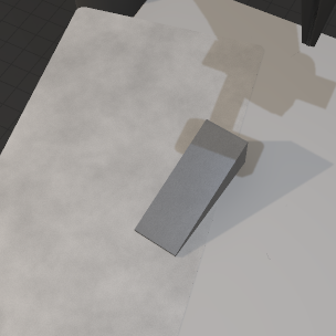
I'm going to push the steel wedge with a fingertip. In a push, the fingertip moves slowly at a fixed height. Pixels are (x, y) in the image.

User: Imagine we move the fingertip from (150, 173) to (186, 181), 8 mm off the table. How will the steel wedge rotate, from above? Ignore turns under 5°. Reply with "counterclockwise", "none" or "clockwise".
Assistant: counterclockwise
